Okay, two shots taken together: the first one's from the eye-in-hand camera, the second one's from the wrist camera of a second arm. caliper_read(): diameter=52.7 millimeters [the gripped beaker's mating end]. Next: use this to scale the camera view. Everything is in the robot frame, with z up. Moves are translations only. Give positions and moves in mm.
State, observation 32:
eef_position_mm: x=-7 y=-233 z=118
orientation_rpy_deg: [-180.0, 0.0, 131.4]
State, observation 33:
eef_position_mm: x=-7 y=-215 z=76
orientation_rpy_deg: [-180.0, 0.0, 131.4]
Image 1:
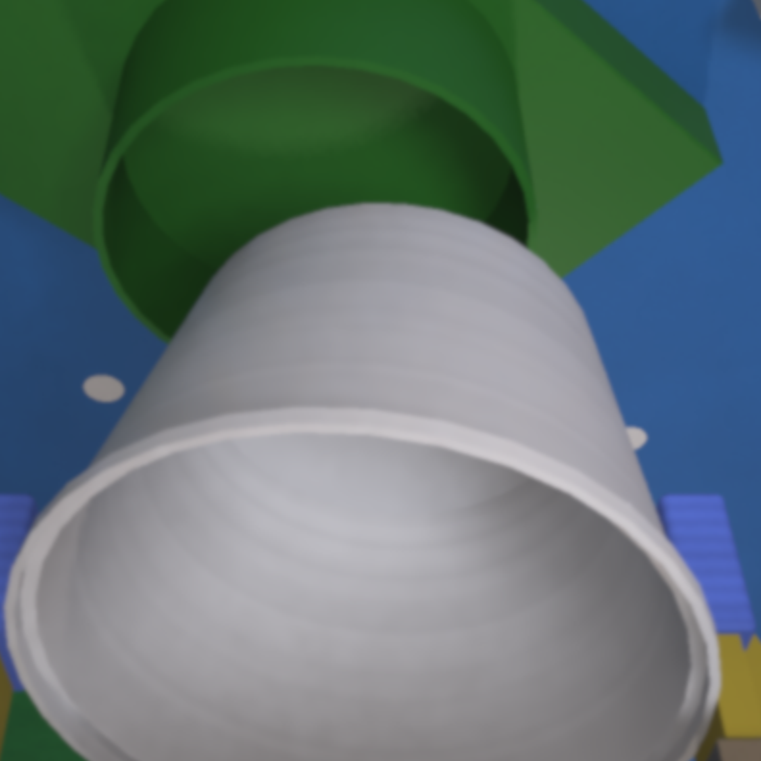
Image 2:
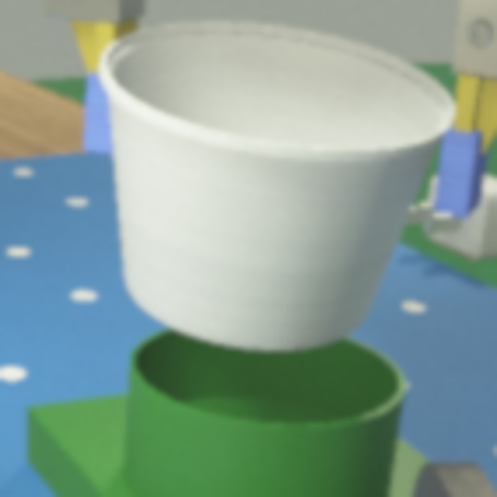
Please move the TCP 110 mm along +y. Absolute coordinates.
x=-7 y=-105 z=76

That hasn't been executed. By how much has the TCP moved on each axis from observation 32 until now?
x=0 y=18 z=-42
